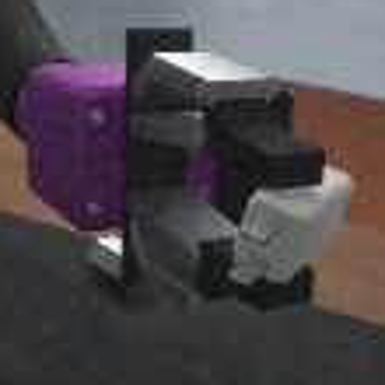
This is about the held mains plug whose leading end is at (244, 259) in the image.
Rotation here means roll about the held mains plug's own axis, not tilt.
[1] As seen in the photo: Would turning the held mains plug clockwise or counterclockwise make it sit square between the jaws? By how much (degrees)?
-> counterclockwise, 15 deg
